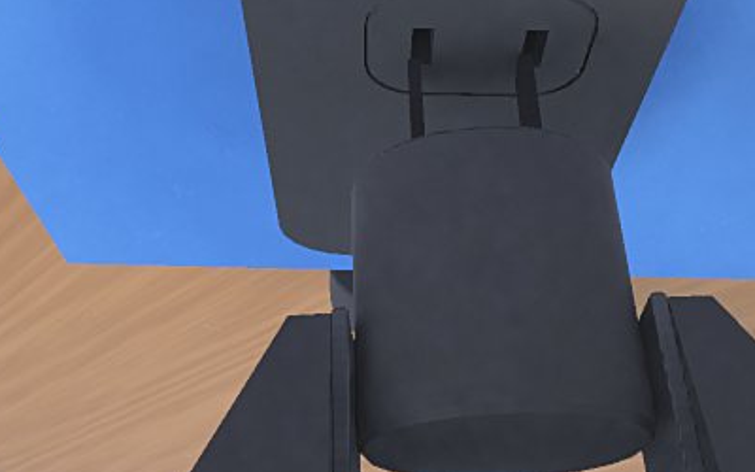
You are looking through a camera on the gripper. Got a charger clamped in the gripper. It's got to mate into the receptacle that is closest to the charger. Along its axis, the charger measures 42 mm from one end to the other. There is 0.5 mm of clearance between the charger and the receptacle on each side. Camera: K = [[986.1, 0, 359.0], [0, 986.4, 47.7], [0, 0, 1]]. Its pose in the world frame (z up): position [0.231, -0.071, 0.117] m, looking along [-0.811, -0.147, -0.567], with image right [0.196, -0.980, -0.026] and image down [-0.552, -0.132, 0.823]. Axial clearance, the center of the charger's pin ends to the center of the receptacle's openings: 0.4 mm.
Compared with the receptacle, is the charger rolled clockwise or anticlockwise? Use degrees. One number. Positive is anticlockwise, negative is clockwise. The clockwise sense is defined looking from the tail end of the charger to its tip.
+3.3
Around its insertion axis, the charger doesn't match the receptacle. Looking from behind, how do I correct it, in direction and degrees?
Clockwise by 3.3°
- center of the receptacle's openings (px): [477, 47]
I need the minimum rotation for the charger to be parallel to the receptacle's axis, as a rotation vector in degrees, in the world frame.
[-2, -1, 0]
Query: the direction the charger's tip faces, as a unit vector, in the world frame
[-0.01, 0.04, -1.00]
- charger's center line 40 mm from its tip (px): [502, 424]
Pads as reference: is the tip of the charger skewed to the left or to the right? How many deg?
right, 0.6°
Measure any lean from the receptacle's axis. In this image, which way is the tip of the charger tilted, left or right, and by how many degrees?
Left, 2.5 degrees
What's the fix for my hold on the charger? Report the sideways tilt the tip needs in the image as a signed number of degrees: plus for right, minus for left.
2.5°
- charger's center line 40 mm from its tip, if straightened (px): [483, 424]
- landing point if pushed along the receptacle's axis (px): [468, 65]
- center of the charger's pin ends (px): [468, 68]
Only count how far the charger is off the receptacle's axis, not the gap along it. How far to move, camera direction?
4 mm toward the camera.
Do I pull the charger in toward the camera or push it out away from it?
Pull it in toward the camera, 4 mm.
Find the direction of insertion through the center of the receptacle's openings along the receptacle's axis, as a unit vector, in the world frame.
[0.00, 0.00, -1.00]
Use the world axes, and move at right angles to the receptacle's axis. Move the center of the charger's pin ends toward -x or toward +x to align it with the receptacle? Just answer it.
+x
